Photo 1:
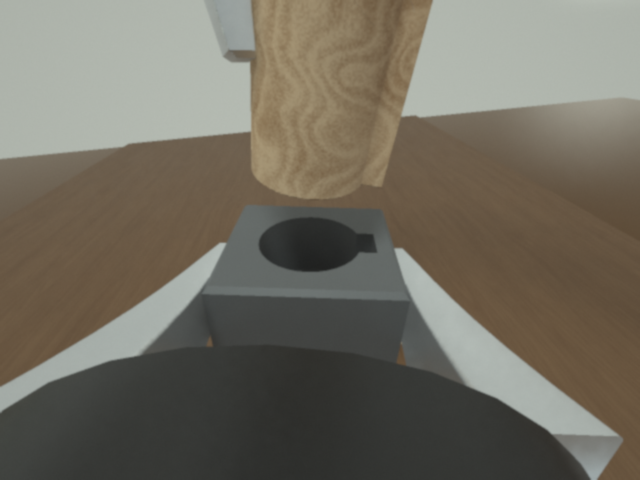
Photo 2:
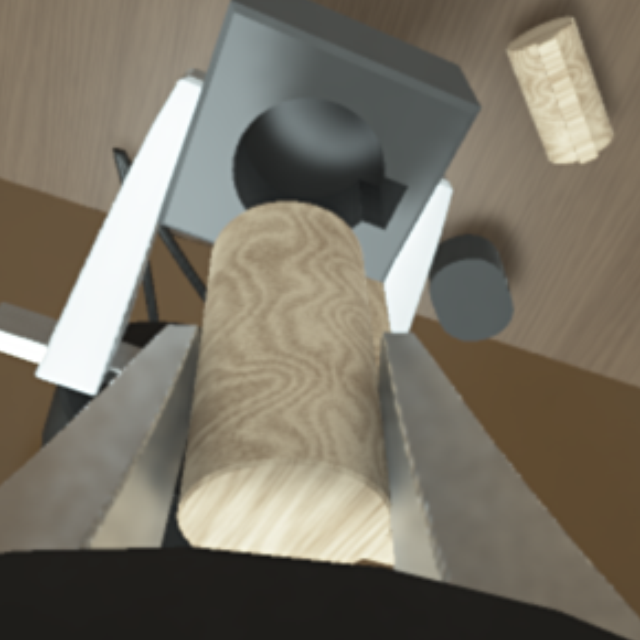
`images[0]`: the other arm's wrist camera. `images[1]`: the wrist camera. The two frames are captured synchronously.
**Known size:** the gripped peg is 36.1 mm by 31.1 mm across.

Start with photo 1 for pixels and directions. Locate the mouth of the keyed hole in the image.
(310, 241)
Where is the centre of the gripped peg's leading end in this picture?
(307, 170)
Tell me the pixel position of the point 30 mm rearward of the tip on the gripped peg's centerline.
(321, 49)
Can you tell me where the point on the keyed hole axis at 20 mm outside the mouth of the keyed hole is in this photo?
(310, 187)
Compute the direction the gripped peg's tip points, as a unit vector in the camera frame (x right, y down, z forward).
[-0.12, 0.77, 0.63]
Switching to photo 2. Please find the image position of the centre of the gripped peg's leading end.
(287, 263)
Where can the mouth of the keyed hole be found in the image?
(308, 173)
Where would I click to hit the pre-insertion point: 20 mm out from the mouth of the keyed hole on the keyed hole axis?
(305, 211)
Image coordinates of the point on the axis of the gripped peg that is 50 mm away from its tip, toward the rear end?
(285, 467)
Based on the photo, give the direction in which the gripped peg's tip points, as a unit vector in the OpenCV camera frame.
[0.00, -0.68, 0.74]
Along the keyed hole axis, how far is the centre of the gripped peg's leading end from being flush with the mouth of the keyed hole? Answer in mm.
28.5 mm
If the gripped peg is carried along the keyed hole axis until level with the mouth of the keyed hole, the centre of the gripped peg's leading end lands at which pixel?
(293, 203)
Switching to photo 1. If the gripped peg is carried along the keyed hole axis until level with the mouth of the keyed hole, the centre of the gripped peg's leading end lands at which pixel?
(307, 254)
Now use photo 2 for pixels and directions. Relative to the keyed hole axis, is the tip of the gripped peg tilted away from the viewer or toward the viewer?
toward
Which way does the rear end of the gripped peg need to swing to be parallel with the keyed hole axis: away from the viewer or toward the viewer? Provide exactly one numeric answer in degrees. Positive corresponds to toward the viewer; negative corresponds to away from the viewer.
9
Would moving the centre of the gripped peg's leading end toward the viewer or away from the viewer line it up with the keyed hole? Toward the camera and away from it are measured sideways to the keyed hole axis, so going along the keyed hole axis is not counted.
toward
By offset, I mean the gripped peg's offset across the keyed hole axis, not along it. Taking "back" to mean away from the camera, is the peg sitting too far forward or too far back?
too far back
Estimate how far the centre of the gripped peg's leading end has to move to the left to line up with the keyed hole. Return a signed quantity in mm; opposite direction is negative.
-2.8
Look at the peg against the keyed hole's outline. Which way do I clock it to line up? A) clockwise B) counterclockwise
B
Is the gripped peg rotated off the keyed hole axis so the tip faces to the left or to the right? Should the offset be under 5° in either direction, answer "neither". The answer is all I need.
neither
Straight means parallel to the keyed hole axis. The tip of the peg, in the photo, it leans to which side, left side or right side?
left
